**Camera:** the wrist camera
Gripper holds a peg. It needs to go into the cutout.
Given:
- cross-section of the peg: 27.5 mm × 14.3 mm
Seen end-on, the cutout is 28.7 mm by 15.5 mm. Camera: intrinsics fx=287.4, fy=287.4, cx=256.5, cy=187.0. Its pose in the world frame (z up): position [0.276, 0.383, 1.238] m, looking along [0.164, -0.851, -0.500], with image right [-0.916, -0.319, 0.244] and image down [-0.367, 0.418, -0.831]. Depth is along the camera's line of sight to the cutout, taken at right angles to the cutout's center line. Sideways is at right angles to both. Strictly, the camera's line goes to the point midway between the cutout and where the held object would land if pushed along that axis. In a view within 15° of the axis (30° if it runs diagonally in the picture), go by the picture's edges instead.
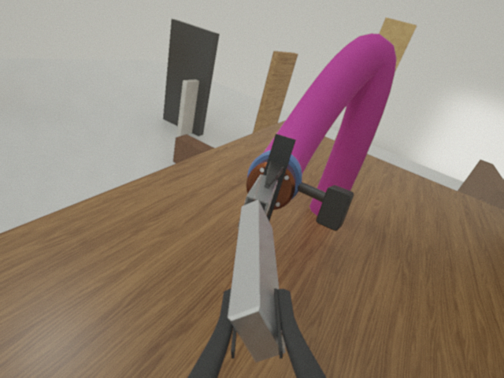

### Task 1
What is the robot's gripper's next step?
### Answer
Tilt the peg's back end 10° left, pivoting on its tip. Twist it 40° clockwise, as seen from its back end. Move the peg 4 mm left and 5 mm away from the camera. Then guide it straight in.
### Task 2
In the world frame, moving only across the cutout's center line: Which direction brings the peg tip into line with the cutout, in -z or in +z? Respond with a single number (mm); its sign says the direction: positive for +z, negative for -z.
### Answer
-5
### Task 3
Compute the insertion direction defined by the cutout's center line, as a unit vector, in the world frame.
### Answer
[0.10, -0.98, -0.18]
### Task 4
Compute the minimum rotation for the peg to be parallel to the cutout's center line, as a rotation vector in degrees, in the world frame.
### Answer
[-1, 2, -10]
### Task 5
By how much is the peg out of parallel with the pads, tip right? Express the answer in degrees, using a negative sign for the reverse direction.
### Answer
0
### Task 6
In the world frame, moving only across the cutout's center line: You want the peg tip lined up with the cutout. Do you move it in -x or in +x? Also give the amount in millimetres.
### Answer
+x, 4 mm
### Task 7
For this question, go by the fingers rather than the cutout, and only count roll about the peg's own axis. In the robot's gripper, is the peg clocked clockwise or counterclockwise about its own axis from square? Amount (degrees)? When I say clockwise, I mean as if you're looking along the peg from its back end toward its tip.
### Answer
counterclockwise, 24°
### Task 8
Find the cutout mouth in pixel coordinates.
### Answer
(252, 216)
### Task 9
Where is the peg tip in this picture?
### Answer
(257, 217)
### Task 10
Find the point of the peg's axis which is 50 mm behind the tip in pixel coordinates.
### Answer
(257, 250)
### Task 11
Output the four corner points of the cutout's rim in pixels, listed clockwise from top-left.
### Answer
(248, 198), (266, 204), (256, 234), (239, 228)
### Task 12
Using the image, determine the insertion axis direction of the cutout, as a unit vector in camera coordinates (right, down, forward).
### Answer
[0.17, -0.29, 0.94]
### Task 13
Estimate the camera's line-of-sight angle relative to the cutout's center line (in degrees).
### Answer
25°
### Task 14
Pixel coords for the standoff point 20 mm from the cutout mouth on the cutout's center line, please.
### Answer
(247, 226)
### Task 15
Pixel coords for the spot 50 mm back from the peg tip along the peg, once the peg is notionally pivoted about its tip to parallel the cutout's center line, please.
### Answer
(243, 247)
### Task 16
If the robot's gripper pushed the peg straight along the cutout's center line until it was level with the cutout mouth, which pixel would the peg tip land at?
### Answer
(258, 213)
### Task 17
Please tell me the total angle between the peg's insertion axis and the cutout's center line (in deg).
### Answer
10°
